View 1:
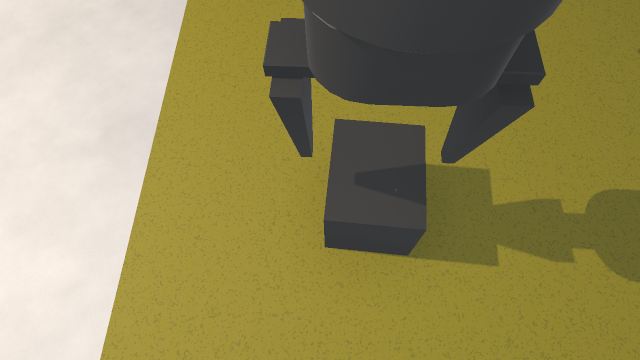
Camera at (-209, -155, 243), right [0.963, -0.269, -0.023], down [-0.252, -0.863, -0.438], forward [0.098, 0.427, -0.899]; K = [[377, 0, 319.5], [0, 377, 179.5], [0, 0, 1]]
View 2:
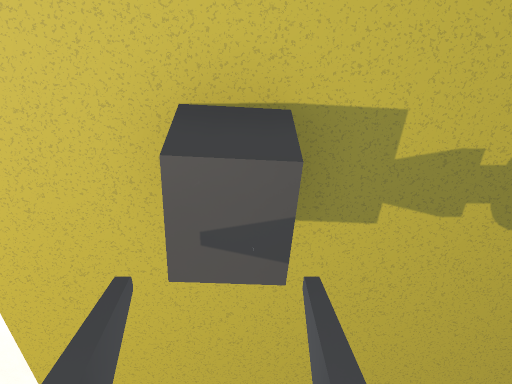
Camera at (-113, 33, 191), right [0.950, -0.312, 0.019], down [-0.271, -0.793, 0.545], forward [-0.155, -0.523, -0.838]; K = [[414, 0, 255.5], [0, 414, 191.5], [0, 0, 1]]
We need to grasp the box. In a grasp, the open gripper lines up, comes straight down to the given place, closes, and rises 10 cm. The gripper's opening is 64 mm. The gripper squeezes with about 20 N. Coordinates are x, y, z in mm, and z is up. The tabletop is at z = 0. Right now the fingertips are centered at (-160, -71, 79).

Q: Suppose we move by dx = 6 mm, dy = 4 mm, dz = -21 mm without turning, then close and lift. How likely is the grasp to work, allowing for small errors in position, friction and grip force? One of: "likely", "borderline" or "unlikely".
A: unlikely

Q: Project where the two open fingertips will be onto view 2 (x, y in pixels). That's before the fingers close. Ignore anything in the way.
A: (153, 235) and (309, 235)

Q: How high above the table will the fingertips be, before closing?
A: 58 mm
